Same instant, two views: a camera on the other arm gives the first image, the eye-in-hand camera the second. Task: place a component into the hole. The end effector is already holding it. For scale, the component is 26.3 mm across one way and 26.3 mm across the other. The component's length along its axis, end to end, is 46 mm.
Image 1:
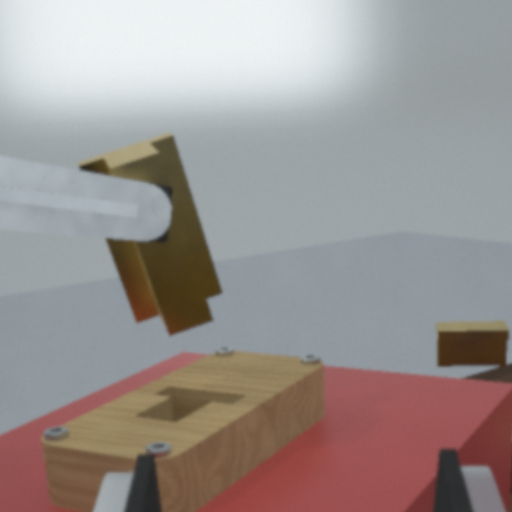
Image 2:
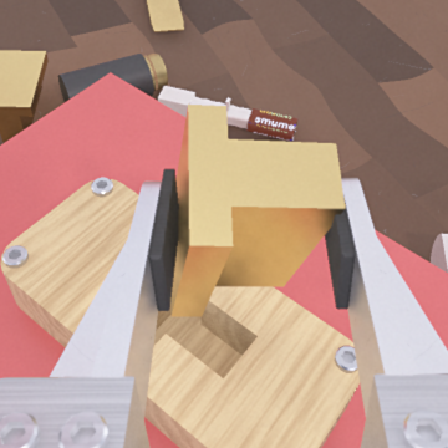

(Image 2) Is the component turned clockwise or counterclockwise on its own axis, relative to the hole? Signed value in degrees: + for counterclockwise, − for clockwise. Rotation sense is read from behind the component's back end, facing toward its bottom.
42
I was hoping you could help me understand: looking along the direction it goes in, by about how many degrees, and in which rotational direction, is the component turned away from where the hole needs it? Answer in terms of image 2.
42° counterclockwise
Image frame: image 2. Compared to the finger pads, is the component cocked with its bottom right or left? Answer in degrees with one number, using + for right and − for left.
-11
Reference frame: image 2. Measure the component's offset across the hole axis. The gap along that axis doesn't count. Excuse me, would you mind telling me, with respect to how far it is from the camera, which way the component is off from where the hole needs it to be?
Too far from the camera
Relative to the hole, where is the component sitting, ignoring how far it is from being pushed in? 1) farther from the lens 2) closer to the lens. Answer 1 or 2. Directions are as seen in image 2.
1
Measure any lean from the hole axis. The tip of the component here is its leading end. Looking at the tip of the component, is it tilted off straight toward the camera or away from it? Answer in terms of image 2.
Away
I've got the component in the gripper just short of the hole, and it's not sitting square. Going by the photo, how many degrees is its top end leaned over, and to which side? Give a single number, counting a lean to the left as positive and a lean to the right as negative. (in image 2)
-6°
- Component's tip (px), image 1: (183, 314)
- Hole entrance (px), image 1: (182, 404)
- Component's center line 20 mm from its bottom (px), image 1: (160, 247)
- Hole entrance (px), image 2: (198, 325)
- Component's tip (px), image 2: (227, 260)
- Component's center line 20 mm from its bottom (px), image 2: (241, 228)
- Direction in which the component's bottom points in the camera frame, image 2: [-0.16, 0.47, 0.87]
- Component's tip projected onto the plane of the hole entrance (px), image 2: (222, 317)
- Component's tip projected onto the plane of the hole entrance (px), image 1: (191, 410)
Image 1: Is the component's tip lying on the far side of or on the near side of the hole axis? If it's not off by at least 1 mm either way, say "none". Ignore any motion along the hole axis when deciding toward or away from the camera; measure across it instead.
Near side
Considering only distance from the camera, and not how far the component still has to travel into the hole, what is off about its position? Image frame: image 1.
It is too close to the camera
